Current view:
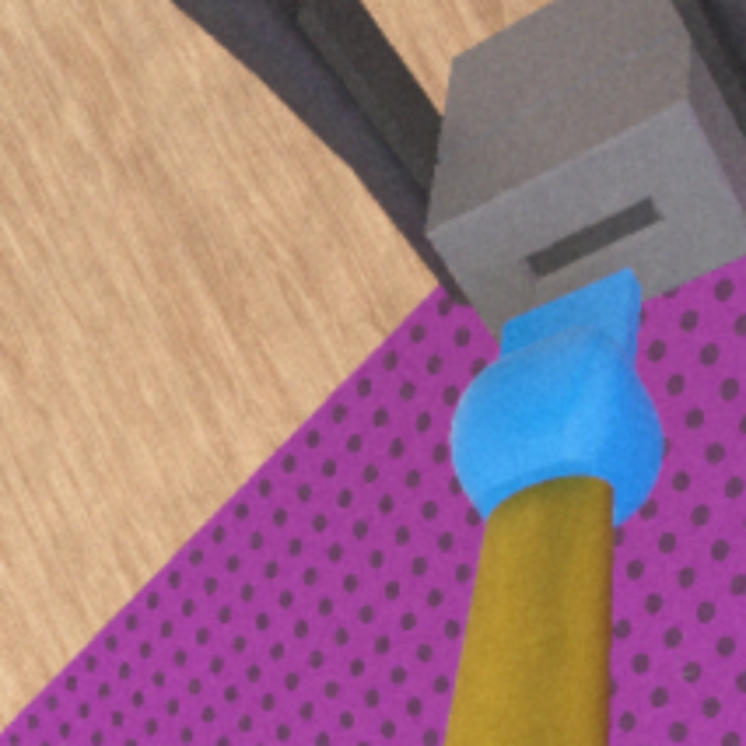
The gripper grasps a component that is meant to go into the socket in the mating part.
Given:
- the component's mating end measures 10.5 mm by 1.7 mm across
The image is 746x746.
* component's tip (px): x=572, y=303

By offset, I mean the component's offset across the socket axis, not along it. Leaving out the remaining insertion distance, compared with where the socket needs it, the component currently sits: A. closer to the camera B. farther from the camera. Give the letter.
A

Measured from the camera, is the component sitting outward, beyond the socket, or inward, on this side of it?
Inward

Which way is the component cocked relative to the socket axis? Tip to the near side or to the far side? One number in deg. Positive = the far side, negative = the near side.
0
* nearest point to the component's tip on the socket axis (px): x=582, y=351

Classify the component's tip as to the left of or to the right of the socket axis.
left

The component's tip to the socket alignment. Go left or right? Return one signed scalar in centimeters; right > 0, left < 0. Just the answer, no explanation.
+0.11

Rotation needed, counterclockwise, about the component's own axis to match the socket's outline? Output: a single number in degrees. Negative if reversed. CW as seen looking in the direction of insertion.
+1
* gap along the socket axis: 1.23 cm
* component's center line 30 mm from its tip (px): x=538, y=610
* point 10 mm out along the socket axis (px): x=583, y=331
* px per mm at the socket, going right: 12.7

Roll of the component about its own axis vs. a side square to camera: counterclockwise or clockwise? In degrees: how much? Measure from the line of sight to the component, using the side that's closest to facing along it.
counterclockwise, 32°
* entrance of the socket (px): x=591, y=244
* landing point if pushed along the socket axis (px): x=582, y=195
